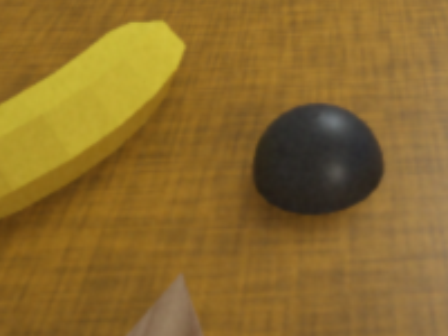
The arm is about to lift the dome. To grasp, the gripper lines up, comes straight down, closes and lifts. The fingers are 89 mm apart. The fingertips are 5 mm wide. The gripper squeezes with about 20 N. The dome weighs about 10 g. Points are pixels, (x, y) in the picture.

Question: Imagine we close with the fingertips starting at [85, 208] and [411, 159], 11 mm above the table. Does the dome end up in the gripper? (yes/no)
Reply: no
